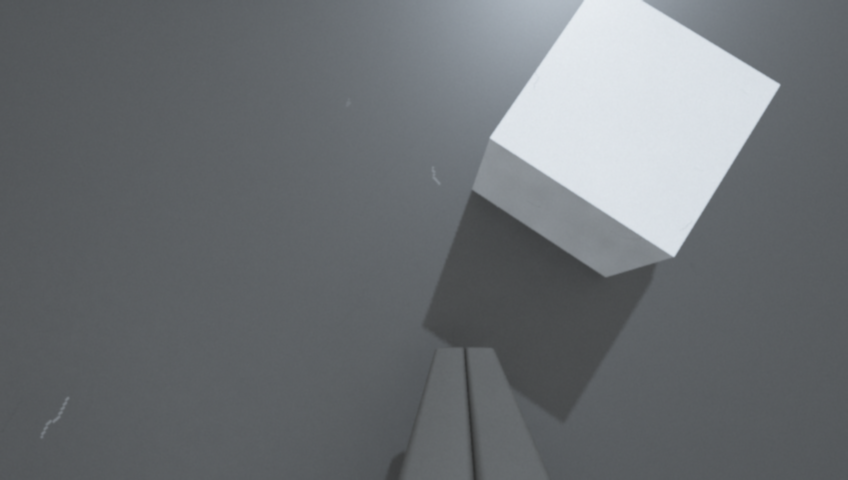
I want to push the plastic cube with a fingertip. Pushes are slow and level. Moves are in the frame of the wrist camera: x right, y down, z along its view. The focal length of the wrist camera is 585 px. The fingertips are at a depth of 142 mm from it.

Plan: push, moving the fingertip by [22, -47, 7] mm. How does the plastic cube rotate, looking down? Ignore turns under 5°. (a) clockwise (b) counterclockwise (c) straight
a

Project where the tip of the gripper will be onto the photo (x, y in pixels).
[547, 171]
